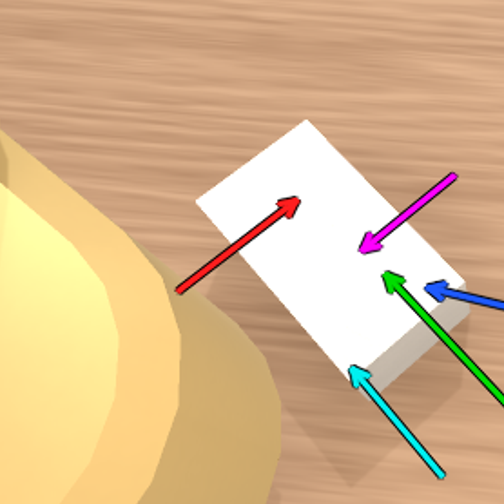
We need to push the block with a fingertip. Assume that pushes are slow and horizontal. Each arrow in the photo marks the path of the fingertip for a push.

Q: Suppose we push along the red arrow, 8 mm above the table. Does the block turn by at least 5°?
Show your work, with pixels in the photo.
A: The push goes from (179, 290) to (295, 200).
In the photo, it goes mostly right.
The center of mass is at (337, 258). Projected to the push's height, it's at (340, 264).
The push's line passes above the center of mass.
Pushing right, above the center of mass, turns it clockwise.
Answer: Yes.
